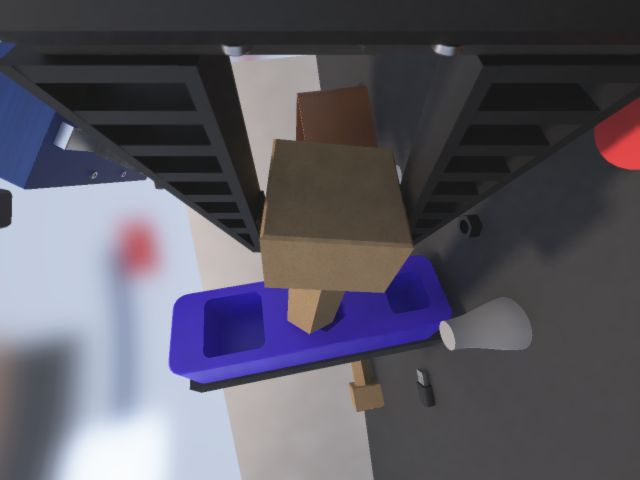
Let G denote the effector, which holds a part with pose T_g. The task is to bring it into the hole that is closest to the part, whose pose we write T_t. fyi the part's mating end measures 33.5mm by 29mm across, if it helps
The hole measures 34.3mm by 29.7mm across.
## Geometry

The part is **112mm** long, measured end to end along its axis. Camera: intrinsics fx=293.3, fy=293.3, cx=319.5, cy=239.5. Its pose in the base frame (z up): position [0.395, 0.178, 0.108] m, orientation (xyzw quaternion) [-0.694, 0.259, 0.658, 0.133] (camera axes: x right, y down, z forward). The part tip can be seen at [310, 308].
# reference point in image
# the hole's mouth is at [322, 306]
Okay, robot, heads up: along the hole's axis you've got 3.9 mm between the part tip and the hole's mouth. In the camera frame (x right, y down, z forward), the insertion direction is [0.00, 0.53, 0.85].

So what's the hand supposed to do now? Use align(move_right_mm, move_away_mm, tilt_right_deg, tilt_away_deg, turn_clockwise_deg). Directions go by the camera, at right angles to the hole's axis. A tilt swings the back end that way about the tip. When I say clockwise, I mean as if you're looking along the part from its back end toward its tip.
align(8.0, 2.5, -6, -2, -11)
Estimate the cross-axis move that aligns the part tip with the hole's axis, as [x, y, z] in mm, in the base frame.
[0.0, 1.3, -8.3]
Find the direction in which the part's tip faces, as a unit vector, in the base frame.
[-0.99, -0.02, 0.11]
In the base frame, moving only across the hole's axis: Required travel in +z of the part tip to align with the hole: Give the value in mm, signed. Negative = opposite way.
-8.3
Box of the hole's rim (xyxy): [298, 284, 345, 330]
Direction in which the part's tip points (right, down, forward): [-0.11, 0.57, 0.82]
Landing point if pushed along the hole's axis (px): [310, 310]
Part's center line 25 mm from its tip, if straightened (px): [309, 294]
